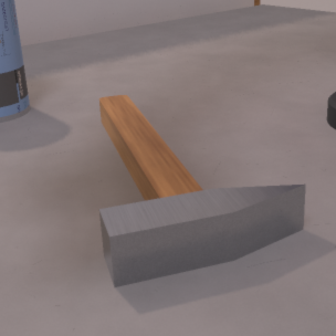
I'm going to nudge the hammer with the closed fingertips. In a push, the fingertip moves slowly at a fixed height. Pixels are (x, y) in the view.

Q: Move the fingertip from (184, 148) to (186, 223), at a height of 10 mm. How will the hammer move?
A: It slides, and turns counterclockwise by about 30° (seen from above).
